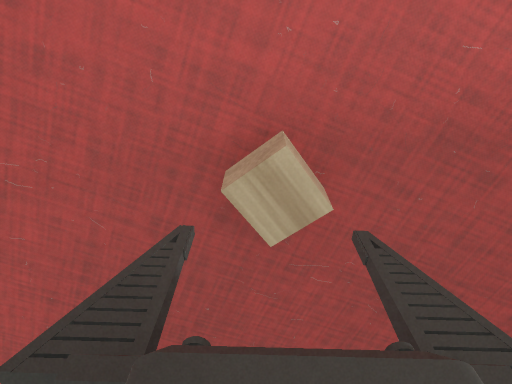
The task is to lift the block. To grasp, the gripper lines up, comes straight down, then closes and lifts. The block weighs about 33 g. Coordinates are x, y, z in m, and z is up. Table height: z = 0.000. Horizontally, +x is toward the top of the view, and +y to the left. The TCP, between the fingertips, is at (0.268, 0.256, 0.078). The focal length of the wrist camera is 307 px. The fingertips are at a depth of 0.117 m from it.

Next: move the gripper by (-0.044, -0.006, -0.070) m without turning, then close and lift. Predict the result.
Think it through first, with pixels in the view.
Open fingertips: (229, 225) and (321, 228)
Their height above the table: 0.008 m
Way in: clear.
The fingers overlap it by 0.020 m from their tips.
They only catch its edge, so the first finger pushes it aside.
Answer: A finger catches its edge, and pushes it aside.
